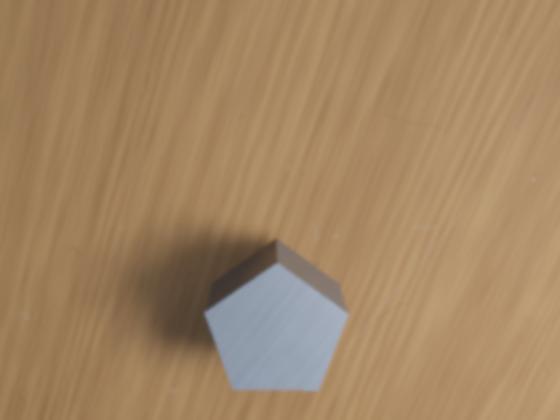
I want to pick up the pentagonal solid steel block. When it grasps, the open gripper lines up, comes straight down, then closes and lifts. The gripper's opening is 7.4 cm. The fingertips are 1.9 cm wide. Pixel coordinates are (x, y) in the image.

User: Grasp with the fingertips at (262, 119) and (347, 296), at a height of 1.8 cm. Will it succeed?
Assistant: No
